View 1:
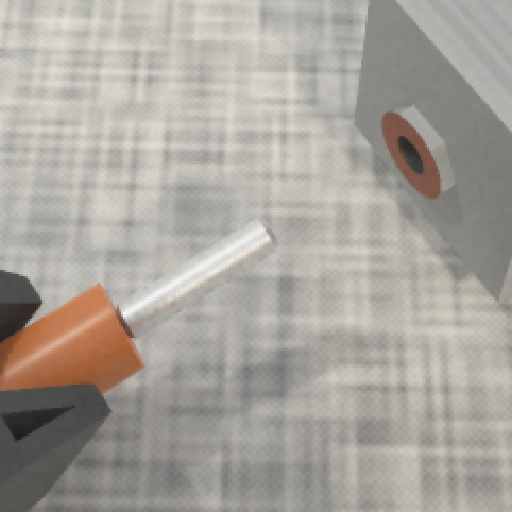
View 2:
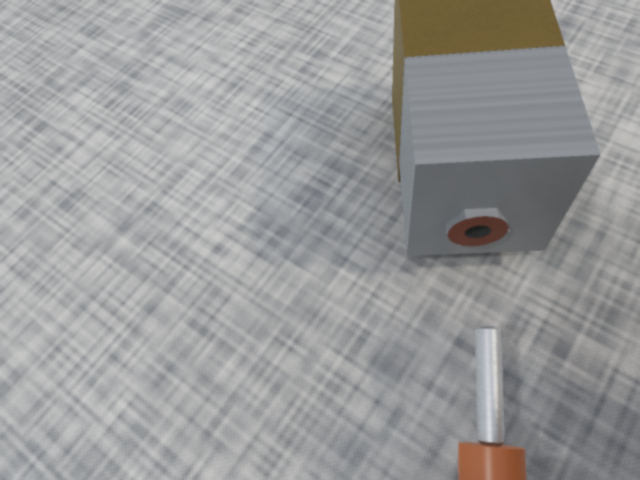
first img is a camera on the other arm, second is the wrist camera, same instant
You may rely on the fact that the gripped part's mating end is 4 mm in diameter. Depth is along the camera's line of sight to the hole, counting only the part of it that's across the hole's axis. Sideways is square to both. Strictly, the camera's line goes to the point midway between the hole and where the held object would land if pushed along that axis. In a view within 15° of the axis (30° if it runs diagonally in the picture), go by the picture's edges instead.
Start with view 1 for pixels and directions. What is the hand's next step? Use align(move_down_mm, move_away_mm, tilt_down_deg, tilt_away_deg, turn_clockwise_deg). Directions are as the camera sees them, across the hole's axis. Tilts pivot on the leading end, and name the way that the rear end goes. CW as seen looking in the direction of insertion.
align(0.7, -0.4, 0, -13, 0)
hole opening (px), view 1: (410, 155)
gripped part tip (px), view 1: (271, 232)
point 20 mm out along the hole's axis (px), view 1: (259, 247)
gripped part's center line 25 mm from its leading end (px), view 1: (61, 361)
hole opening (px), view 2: (477, 231)
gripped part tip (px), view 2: (487, 327)
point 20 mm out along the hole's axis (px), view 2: (495, 339)
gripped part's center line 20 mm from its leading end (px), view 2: (491, 459)
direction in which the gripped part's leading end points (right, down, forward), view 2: [0.07, -0.95, 0.29]
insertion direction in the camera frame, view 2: [0.01, -0.87, 0.49]
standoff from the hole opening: 17.9 mm
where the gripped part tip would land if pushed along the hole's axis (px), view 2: (473, 232)
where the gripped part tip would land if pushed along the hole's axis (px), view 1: (406, 150)
